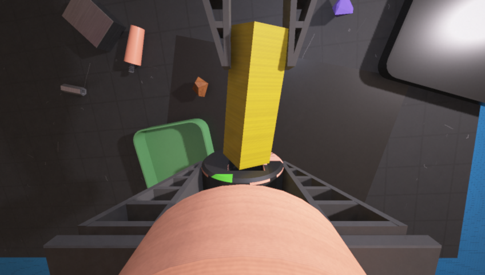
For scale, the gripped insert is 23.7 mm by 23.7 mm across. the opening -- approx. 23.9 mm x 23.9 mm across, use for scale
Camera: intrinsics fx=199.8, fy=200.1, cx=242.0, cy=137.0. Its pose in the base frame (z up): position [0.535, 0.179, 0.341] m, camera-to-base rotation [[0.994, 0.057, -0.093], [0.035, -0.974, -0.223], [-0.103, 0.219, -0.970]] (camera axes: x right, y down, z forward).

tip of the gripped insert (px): (245, 158)
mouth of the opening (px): (245, 162)
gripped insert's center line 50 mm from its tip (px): (253, 85)
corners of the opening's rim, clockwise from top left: (229, 155), (261, 155), (264, 170), (227, 170)
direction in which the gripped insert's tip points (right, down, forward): [-0.09, 0.92, 0.37]
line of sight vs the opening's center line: 65 deg
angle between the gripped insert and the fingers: 11 deg
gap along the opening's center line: 3.4 mm
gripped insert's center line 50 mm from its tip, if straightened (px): (246, 84)
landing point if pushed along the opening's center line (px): (245, 162)

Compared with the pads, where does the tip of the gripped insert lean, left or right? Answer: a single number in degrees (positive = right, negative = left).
-5

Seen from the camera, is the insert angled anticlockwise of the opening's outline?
Yes

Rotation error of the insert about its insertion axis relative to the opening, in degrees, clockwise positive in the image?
-31

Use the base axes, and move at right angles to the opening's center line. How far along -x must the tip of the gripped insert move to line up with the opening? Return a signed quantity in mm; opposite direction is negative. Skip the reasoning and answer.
0.0

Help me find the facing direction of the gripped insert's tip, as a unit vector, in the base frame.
[-0.08, -0.99, -0.15]

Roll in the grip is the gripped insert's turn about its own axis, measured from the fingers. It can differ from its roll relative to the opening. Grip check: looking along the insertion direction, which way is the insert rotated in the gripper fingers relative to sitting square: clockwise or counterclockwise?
Counterclockwise

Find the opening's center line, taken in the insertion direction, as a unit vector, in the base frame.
[0.03, -1.00, -0.08]

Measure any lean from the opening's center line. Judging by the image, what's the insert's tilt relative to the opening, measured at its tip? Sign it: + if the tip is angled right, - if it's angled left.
-5°

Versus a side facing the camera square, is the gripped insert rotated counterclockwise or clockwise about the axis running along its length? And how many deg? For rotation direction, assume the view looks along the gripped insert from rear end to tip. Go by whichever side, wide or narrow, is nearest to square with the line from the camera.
counterclockwise, 34 deg

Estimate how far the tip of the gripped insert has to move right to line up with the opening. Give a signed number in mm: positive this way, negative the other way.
0.0

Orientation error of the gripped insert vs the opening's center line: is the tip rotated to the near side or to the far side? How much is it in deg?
far side, 4 deg
